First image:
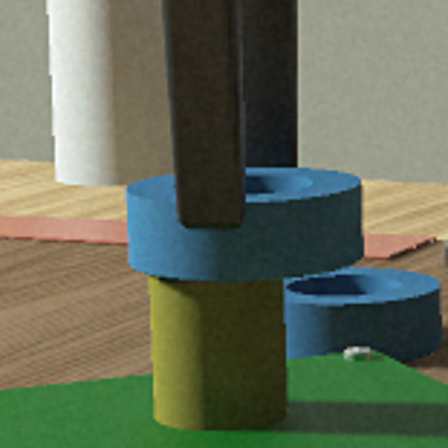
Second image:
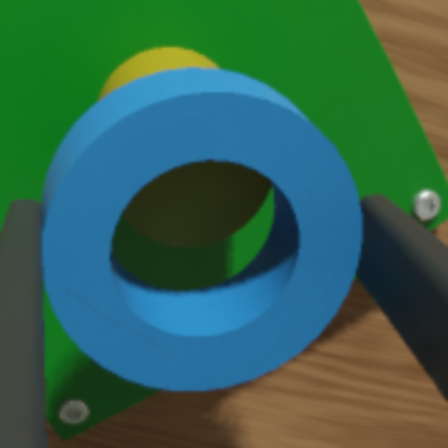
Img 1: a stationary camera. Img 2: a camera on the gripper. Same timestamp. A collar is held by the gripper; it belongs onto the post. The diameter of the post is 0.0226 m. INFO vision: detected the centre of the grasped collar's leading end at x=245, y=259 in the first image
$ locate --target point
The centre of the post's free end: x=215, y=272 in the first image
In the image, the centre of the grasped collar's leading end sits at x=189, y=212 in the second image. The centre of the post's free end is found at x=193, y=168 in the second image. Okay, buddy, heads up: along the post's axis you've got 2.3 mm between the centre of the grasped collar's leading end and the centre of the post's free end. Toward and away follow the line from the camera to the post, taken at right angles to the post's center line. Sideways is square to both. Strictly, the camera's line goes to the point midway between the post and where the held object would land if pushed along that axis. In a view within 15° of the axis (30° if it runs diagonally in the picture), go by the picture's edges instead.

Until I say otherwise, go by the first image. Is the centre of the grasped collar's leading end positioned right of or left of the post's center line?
right
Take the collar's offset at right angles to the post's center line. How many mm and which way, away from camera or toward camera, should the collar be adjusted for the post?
1.7 mm away from the camera.
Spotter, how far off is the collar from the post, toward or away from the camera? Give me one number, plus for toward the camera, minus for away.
+1.7 mm
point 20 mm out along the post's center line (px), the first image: x=211, y=155
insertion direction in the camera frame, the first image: [0.06, 0.99, 0.16]
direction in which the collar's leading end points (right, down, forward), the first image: [0.06, 0.99, 0.16]
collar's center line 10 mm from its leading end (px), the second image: x=202, y=242
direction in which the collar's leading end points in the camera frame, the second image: [0.00, -0.25, 0.97]
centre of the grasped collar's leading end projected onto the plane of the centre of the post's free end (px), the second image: x=186, y=206
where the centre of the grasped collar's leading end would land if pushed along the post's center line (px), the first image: x=246, y=273
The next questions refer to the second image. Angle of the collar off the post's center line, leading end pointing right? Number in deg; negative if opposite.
0
